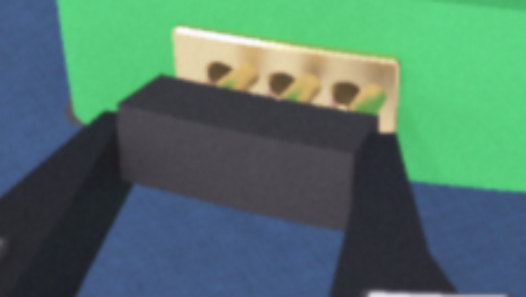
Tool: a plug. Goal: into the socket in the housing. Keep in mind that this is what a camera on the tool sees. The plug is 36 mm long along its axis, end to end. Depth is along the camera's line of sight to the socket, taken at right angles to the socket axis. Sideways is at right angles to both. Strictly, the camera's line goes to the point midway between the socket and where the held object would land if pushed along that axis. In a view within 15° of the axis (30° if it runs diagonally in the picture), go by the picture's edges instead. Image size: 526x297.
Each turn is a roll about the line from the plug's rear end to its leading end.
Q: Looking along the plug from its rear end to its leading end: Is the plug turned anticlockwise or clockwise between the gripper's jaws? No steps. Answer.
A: Clockwise
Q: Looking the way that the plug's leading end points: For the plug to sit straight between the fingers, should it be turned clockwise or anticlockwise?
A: Anticlockwise
